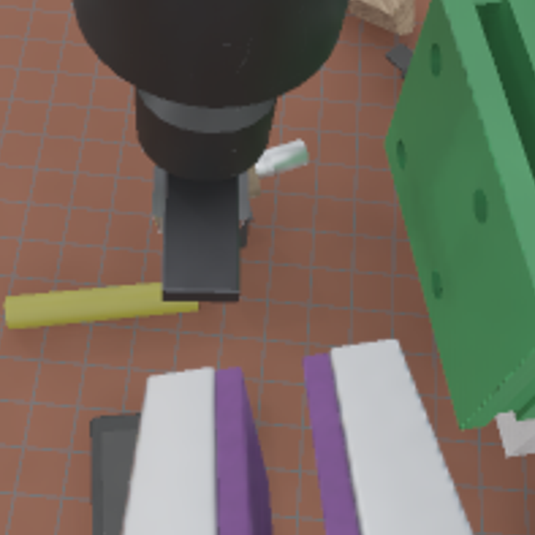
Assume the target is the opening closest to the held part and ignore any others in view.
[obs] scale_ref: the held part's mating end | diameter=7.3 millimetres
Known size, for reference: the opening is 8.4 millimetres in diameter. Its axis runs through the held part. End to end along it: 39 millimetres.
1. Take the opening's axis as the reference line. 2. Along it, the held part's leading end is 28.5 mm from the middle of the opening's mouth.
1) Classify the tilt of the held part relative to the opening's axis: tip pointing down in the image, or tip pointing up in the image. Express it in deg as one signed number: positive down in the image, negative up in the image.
-11
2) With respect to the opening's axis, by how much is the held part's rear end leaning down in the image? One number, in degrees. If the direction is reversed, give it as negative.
11
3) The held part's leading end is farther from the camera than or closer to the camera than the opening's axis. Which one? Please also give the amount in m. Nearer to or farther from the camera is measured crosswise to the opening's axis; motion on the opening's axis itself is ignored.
Unclear from this view: probably between 0.0070 m closer and 0.0040 m farther. I'd look again from closer, or from another side.
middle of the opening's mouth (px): (401, 154)
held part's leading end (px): (304, 151)
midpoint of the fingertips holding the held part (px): (193, 196)
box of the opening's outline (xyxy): [396, 140, 405, 169]
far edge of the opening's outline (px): (396, 154)
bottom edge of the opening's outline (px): (402, 169)
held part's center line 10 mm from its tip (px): (270, 162)
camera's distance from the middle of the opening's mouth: 26.5 cm
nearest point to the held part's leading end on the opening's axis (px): (304, 164)
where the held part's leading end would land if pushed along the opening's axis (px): (402, 141)
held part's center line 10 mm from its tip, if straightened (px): (269, 155)
